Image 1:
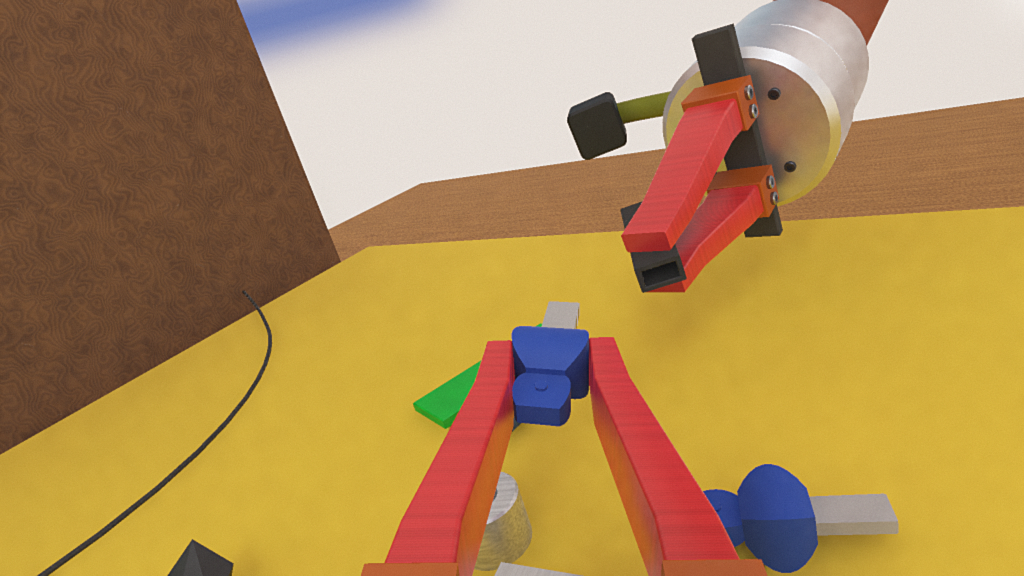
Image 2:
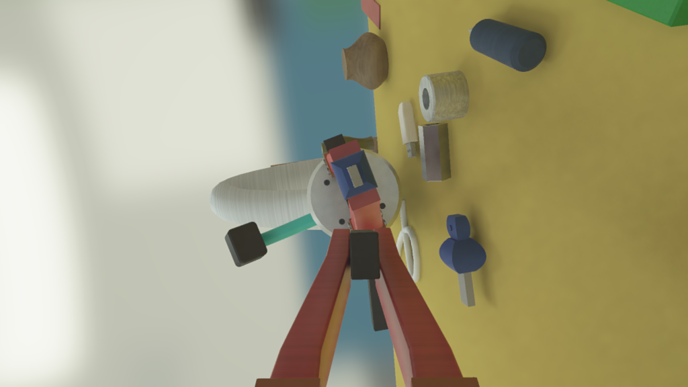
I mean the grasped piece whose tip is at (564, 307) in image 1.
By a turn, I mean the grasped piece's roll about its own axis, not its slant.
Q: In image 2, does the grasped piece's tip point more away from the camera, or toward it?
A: Toward

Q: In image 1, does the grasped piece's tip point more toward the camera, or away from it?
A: Away
